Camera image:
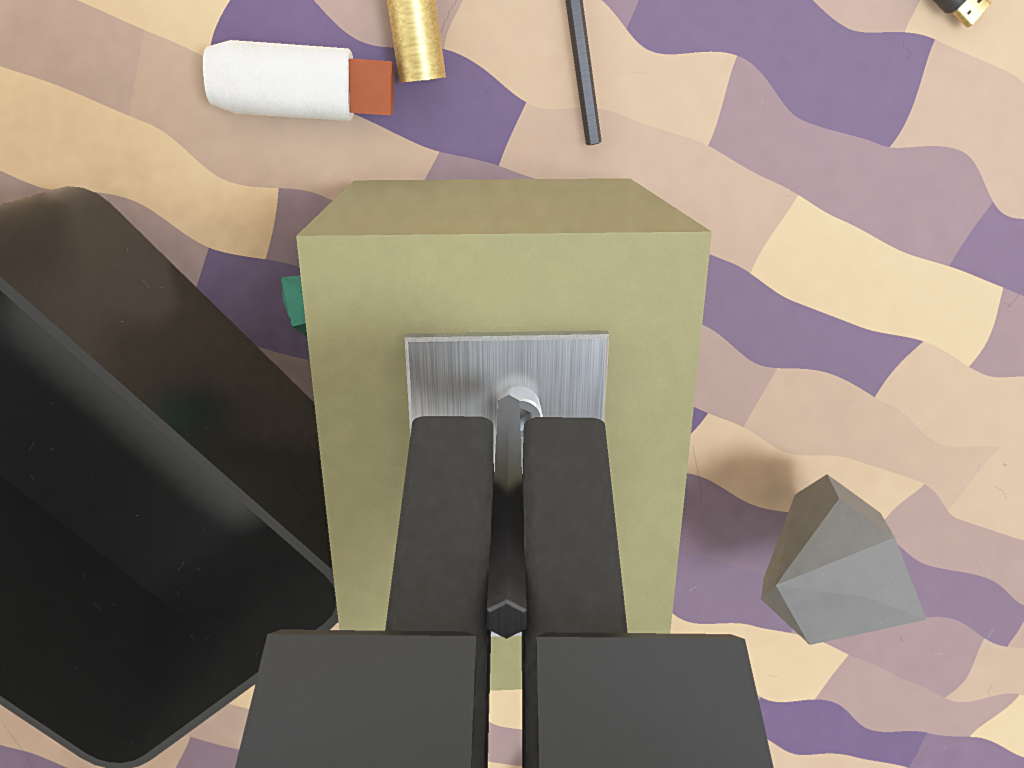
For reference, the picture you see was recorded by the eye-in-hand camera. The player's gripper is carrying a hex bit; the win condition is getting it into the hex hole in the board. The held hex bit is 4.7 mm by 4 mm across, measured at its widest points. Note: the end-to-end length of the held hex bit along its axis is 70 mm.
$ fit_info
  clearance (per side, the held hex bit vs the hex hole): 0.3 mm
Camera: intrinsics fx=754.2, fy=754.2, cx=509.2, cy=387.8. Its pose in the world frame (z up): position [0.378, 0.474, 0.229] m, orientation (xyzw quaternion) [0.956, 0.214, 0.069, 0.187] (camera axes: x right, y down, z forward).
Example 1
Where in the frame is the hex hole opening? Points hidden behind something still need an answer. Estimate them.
(520, 419)
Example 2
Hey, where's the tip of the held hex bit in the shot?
(508, 405)
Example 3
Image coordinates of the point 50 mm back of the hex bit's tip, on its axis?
(507, 529)
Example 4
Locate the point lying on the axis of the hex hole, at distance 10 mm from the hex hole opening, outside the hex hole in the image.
(524, 441)
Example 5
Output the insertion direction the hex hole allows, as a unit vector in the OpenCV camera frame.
[-0.05, -0.39, 0.92]
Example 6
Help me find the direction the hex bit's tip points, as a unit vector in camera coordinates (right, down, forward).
[0.00, -0.29, 0.96]
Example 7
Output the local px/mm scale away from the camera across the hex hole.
4.5
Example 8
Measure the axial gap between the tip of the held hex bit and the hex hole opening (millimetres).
6.5 mm
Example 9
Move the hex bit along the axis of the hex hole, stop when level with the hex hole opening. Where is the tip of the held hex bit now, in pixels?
(507, 392)
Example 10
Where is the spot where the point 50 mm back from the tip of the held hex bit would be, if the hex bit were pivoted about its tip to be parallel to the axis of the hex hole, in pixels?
(528, 564)
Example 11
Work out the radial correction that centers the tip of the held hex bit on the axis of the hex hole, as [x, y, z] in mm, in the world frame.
[5.0, -4.2, 0.0]
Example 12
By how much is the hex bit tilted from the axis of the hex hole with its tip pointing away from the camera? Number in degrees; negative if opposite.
6
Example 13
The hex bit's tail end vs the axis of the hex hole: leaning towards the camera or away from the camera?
Towards
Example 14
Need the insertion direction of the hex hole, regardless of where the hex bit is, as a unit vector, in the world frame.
[0.00, 0.00, -1.00]
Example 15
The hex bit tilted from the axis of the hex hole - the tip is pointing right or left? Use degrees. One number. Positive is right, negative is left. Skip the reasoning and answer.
2
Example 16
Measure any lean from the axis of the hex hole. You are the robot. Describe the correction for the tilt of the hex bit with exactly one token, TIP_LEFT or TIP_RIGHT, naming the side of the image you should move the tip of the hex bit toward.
TIP_LEFT
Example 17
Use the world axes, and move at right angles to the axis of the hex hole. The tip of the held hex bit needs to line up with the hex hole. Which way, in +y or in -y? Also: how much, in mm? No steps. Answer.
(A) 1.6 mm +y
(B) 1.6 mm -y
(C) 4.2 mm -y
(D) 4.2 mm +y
C
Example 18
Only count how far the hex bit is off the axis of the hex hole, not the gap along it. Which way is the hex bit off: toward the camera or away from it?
Toward the camera, 6.3 mm.
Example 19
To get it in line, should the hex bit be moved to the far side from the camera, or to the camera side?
To the far side from the camera, 6.3 mm.
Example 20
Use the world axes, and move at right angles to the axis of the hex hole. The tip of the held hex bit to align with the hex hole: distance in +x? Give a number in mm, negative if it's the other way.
5.0
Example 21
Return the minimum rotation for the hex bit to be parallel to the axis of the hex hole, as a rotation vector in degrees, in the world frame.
[4, 5, 0]
